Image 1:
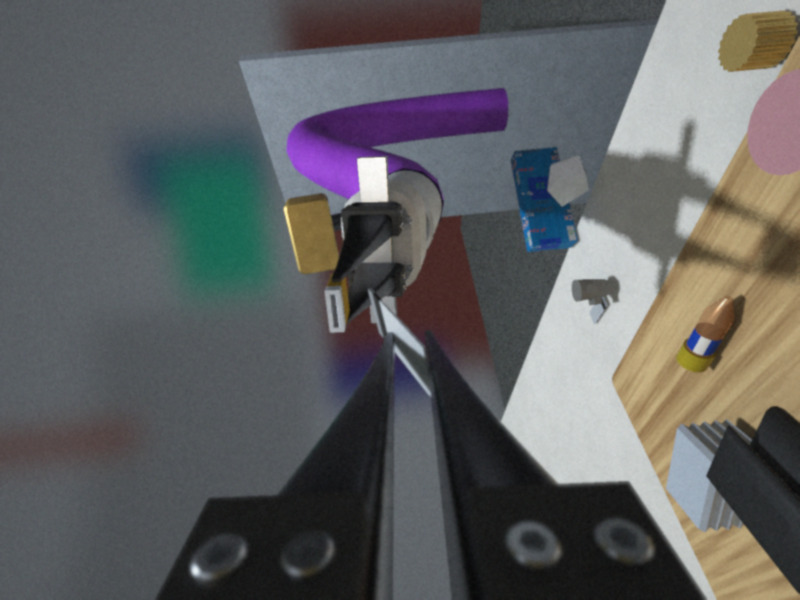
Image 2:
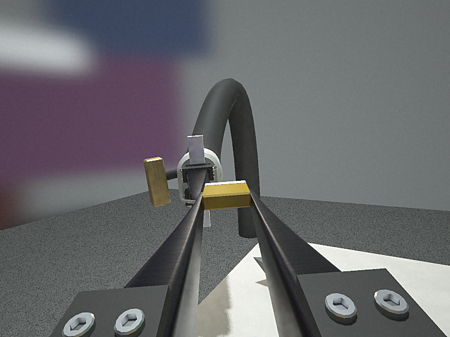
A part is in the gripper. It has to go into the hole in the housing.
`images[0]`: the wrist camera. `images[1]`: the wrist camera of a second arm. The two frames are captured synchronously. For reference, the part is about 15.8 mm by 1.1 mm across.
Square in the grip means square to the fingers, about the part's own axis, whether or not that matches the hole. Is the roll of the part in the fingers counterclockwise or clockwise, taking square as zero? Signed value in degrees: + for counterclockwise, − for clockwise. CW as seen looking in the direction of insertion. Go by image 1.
9

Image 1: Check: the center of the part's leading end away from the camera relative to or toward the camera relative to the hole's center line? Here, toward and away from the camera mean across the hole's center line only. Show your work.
Image 1: tip at (375, 310), hole at (334, 311)
Image 2: tip at (190, 200), hole at (225, 188)
Let g be the gap along the axis, d the offset away from image 1's camera, and s the offset to the right in image 1
s ≈ 14.6 mm
In image 1 it looks -3.9 mm out along the axis: 0.45 g + 0.89 d - 0.07 s = -3.9
In image 2 it looks -28.9 mm across the axis (right is positive): 0.96 d + 0.3 s = -28.9
Solving: g = 62.2 mm, d = -34.7 mm
Answer: toward

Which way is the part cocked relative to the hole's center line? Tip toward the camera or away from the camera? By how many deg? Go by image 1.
away, 7°

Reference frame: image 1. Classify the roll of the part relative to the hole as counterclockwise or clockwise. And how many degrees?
counterclockwise, 9°

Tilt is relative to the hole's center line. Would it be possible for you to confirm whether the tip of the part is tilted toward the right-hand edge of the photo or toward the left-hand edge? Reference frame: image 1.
It is tilted toward the left-hand edge.
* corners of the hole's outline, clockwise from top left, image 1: (330, 295), (335, 294), (339, 327), (334, 328)
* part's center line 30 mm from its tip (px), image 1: (413, 355)
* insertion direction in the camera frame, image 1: [0.00, -0.41, 0.91]
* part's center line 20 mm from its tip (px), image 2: (194, 202)
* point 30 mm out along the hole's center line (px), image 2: (224, 176)
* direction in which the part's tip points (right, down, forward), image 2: [-0.01, -0.20, -0.98]
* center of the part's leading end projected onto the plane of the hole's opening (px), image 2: (177, 234)
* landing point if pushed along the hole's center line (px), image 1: (382, 250)
